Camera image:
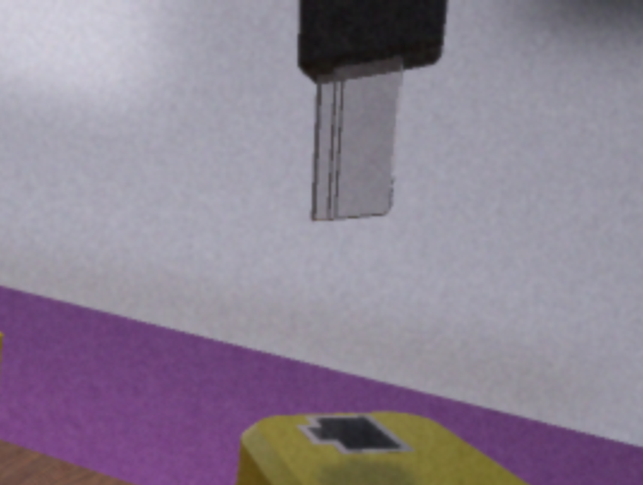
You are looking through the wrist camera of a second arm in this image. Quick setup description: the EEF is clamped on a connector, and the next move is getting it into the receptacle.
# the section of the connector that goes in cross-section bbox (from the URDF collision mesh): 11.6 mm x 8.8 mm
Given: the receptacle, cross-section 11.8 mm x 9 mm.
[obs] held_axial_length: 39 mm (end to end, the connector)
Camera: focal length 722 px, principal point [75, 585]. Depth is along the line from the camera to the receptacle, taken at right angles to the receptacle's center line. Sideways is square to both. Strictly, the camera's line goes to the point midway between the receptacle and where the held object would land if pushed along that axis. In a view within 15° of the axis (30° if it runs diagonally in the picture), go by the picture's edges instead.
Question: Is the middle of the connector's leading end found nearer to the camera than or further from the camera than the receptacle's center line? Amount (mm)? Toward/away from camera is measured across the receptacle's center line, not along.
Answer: further, 9 mm

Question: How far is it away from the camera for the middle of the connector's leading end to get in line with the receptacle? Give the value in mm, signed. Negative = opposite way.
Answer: -9

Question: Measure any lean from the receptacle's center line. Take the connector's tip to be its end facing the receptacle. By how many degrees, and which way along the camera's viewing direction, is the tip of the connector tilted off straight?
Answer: 3° toward the camera

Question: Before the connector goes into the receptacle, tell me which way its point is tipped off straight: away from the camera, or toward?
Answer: Toward

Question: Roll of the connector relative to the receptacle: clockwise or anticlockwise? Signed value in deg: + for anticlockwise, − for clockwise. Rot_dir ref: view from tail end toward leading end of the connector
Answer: -26

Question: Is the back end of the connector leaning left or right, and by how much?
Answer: Left, 6°

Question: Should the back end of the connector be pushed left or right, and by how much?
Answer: Right, 6°

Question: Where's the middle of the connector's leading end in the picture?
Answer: [360, 216]

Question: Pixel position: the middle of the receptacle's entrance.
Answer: [356, 432]

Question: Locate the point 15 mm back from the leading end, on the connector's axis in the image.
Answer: [370, 67]

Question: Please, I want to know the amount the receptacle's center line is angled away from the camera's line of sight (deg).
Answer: 72°

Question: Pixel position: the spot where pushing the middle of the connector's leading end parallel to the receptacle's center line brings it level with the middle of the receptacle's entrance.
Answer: [328, 408]

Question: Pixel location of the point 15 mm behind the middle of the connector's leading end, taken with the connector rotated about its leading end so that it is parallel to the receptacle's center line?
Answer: [386, 65]

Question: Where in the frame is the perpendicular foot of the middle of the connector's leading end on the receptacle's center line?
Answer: [396, 223]
